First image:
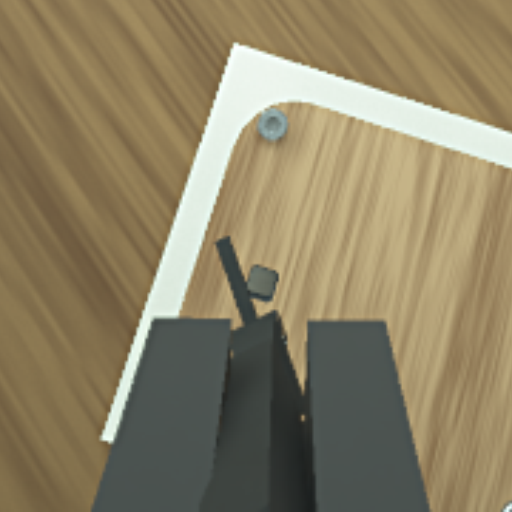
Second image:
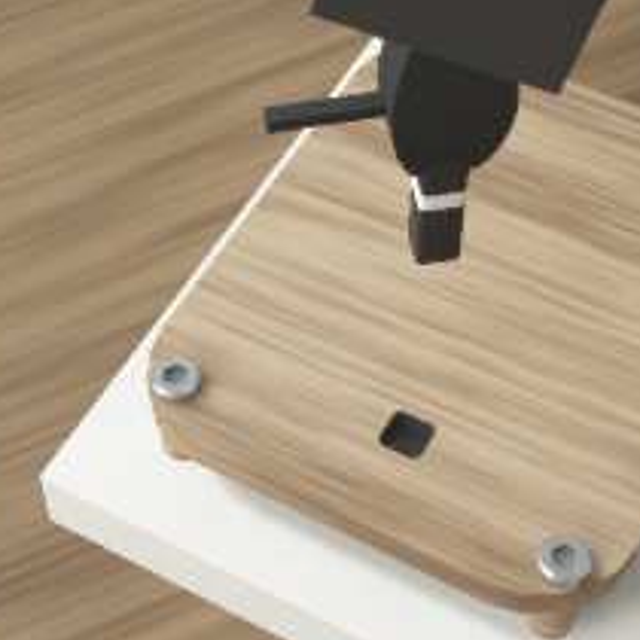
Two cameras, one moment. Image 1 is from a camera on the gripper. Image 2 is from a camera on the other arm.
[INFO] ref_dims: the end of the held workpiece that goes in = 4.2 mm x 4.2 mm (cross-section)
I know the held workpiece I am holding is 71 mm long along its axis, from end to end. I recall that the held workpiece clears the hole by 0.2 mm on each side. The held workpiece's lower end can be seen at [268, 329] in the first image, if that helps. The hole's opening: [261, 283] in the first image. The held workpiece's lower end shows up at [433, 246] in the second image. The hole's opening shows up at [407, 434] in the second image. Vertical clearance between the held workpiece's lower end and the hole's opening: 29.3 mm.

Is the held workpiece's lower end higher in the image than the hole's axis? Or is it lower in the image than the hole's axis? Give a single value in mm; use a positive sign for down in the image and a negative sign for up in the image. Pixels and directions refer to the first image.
1
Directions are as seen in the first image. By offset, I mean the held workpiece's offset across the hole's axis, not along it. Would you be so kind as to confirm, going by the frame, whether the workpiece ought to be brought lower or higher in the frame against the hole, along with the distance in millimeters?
Higher, 1 mm
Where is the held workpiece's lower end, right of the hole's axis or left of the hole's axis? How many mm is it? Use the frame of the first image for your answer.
Right, 1 mm
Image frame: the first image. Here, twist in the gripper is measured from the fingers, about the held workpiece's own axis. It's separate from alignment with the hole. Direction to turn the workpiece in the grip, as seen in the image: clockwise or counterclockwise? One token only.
clockwise
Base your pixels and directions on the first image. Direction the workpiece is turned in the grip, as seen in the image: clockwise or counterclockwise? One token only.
counterclockwise
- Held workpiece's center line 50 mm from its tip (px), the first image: [263, 468]
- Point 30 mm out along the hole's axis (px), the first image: [258, 323]
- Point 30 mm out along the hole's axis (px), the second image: [421, 251]
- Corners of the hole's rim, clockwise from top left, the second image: [398, 410], [436, 427], [416, 459], [377, 441]
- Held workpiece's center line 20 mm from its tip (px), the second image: [447, 88]
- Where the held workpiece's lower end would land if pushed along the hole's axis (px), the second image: [418, 424]
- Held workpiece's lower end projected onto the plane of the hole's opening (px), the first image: [270, 289]
